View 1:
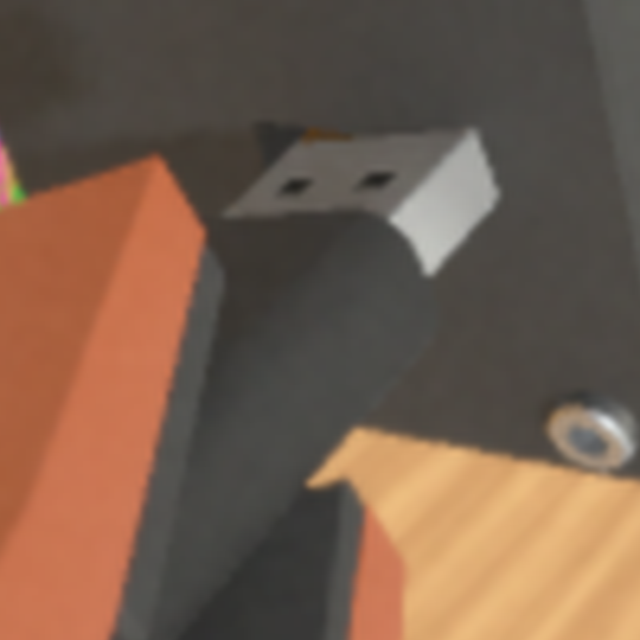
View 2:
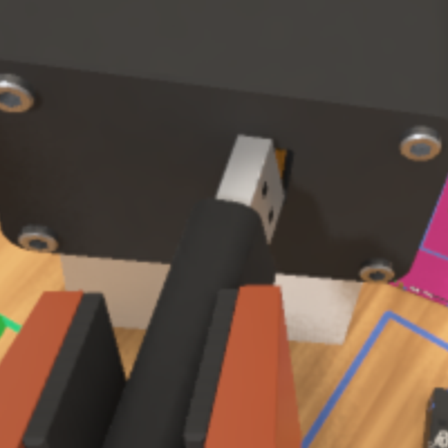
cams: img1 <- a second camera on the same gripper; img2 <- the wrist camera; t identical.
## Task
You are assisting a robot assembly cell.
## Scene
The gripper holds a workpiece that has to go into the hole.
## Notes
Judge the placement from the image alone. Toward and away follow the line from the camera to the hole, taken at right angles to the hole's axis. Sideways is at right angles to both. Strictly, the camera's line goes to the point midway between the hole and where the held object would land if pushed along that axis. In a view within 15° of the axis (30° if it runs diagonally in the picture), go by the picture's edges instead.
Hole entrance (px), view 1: (359, 169)
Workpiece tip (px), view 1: (397, 169)
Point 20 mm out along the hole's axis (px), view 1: (188, 419)
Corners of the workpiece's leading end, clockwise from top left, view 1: (296, 142), (476, 126), (501, 198), (322, 211)
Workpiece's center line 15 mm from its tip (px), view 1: (261, 311)
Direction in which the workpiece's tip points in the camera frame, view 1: [0.36, -0.51, 0.78]
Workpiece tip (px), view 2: (262, 166)
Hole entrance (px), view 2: (270, 176)
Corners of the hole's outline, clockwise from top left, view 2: (253, 145), (294, 150), (285, 205), (246, 201)
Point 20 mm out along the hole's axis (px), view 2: (261, 307)
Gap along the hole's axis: 0.8 mm
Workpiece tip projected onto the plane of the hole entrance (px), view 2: (262, 161)
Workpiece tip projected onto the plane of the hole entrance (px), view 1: (403, 160)
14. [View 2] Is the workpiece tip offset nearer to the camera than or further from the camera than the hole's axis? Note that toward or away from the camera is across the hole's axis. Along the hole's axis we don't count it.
Nearer
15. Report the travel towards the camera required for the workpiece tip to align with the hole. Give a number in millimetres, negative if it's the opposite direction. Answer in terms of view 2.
-3.2
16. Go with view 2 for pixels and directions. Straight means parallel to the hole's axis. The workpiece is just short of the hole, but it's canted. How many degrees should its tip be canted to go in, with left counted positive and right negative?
+11°
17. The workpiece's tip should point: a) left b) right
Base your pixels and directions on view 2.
a
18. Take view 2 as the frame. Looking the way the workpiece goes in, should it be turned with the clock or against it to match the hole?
With it
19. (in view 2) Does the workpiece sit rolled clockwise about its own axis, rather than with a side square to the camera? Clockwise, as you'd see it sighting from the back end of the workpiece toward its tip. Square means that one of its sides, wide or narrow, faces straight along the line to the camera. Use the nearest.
No
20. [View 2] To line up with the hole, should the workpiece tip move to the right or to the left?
Right
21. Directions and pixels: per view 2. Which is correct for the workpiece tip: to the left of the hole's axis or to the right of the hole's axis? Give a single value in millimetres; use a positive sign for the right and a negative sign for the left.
-1.1
